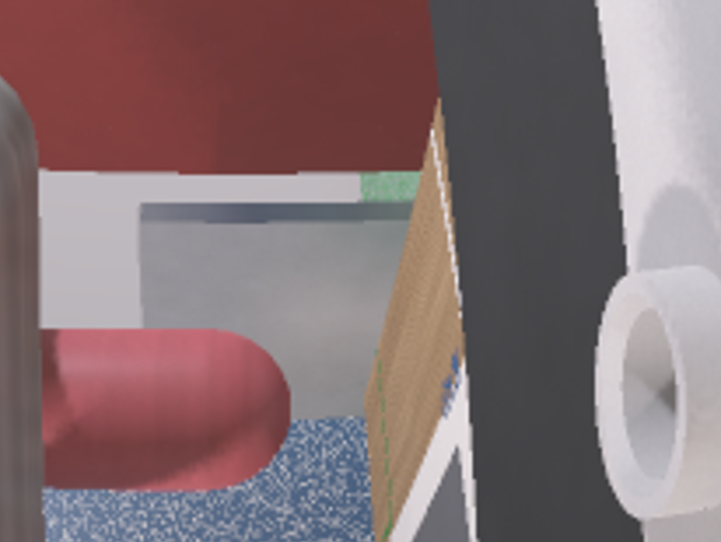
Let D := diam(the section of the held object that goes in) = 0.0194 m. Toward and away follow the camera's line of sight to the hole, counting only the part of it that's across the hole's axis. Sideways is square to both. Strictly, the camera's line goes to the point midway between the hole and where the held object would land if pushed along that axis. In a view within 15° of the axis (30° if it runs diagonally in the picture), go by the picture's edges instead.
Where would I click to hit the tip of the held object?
(290, 407)
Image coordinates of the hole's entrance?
(636, 396)
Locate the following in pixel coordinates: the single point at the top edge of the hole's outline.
(631, 310)
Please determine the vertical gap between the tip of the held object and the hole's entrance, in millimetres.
39 mm
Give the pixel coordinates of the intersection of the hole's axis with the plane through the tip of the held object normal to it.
(293, 422)
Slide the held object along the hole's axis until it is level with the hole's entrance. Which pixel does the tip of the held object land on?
(624, 383)
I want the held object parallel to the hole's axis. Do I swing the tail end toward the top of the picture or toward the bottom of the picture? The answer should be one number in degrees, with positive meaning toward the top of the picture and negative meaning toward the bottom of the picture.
1
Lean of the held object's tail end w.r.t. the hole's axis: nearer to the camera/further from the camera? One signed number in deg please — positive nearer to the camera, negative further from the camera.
-5
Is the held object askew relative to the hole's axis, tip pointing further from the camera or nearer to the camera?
Nearer
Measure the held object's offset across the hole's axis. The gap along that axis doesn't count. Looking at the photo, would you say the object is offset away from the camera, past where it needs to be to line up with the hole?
Yes
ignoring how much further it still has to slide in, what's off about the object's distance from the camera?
it's too far
